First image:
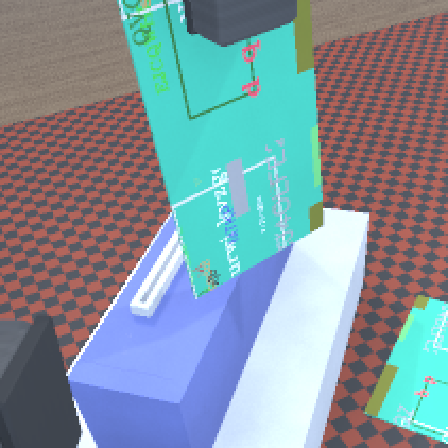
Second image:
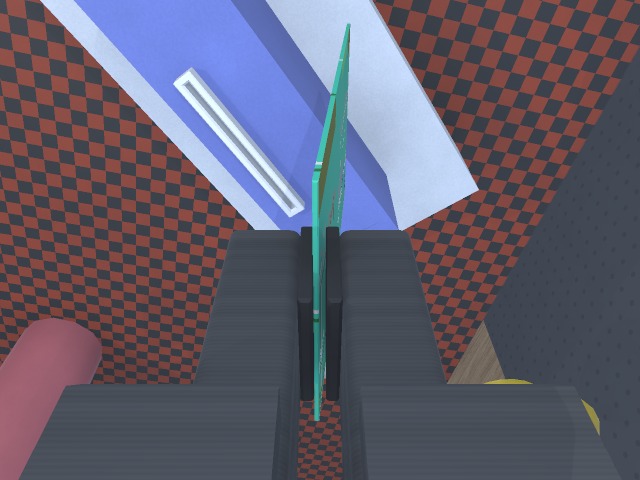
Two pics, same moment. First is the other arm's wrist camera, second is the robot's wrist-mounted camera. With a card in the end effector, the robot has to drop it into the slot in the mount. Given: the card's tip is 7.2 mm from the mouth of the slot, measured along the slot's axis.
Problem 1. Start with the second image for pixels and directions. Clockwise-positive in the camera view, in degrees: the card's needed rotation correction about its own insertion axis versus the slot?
-34.7°

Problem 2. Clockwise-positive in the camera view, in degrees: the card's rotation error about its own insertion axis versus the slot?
34.7°

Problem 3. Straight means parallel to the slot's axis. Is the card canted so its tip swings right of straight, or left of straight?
Right

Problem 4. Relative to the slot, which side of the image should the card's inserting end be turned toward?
Left

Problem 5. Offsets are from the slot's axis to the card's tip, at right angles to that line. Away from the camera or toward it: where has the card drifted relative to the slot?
Toward it

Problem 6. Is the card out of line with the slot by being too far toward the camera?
Yes

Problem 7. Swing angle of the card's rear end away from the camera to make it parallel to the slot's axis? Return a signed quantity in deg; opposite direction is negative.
-1.3
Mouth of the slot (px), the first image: (173, 248)
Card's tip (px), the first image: (262, 260)
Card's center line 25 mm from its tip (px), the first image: (252, 193)
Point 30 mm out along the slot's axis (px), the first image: (158, 175)
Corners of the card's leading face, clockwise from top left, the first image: (198, 296), (319, 226), (321, 227), (199, 297)
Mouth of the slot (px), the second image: (244, 151)
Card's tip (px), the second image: (345, 117)
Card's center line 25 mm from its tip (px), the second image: (340, 155)
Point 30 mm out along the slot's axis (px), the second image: (230, 198)
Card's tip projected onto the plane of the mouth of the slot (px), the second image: (344, 109)
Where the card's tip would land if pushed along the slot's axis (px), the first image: (263, 276)
